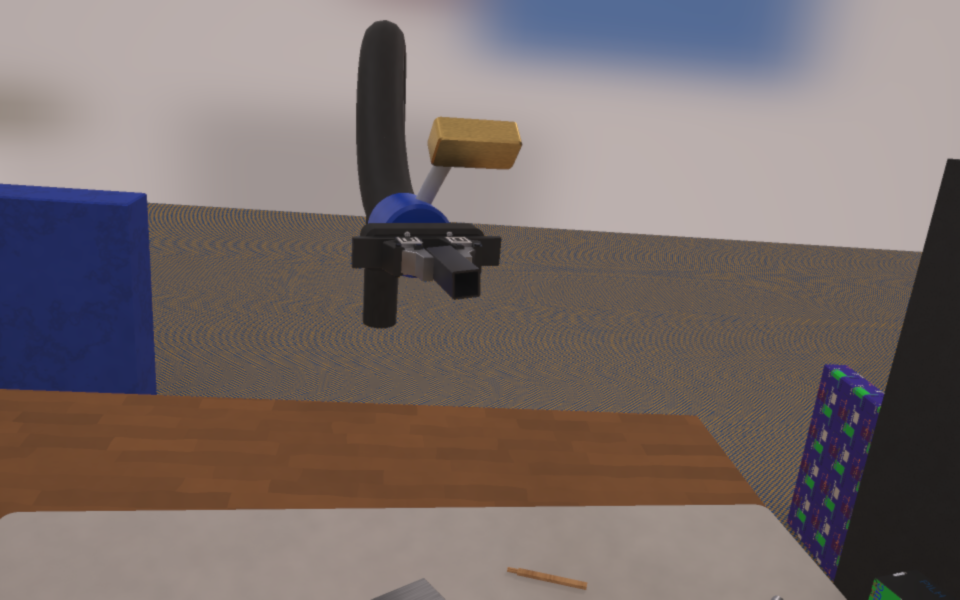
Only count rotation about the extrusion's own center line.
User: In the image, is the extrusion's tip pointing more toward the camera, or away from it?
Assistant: Toward
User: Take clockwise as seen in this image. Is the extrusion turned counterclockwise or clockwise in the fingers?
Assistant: Counterclockwise
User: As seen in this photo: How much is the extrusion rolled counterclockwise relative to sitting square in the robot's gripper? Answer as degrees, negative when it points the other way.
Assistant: +5
